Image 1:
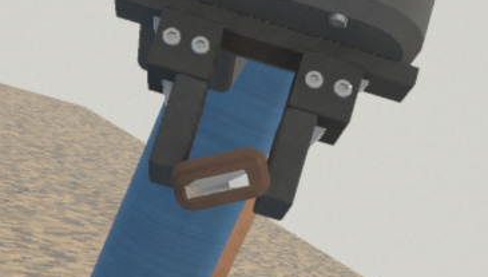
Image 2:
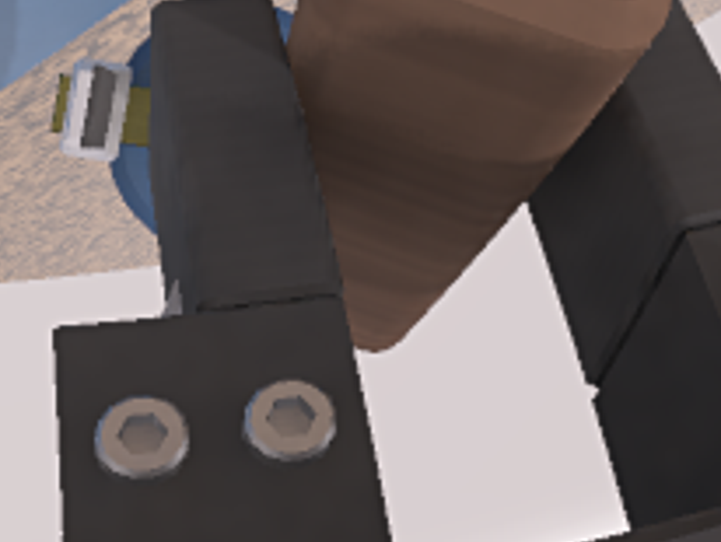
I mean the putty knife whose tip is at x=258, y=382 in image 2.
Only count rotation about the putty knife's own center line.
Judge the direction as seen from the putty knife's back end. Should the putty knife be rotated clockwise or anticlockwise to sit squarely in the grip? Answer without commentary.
anticlockwise
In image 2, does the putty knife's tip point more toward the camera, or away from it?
away
